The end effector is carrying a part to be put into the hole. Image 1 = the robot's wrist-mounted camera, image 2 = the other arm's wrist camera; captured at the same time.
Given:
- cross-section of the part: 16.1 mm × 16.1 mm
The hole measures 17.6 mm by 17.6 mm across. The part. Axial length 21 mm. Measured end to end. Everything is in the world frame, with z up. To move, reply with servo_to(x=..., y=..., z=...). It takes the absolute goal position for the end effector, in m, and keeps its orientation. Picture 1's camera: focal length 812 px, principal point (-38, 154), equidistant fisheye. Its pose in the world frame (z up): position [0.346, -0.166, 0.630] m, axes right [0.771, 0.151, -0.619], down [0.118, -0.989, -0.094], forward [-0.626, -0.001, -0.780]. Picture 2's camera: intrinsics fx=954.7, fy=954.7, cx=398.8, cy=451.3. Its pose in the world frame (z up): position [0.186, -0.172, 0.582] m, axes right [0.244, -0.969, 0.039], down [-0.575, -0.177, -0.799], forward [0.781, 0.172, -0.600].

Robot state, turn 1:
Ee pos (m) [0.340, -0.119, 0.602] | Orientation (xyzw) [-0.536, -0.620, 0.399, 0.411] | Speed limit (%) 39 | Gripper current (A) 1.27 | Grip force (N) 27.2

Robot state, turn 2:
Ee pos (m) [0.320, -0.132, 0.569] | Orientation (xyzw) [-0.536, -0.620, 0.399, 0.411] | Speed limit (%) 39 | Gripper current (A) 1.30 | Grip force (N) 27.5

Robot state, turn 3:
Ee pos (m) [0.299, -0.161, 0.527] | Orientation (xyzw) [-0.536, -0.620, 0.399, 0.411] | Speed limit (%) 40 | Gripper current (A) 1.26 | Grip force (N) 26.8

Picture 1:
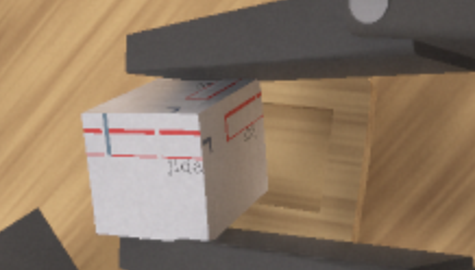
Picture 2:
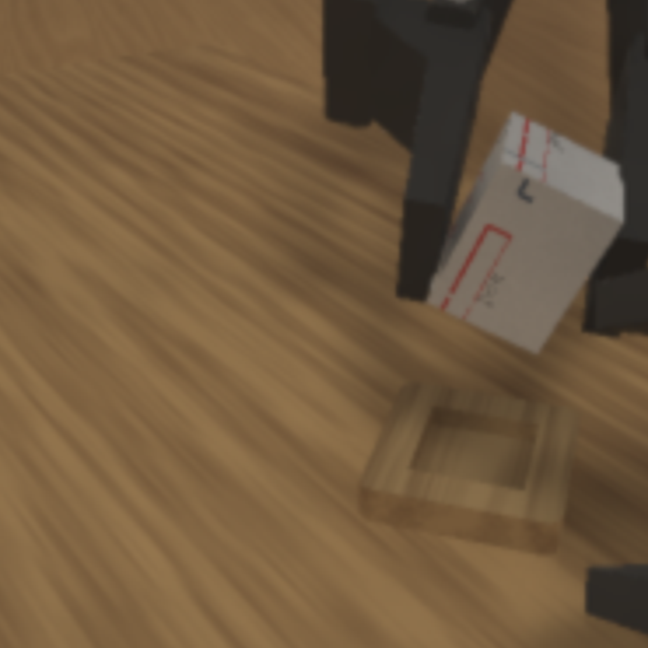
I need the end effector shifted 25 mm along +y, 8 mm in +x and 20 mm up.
servo_to(x=0.307, y=-0.136, z=0.547)
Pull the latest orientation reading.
[-0.536, -0.620, 0.399, 0.411]
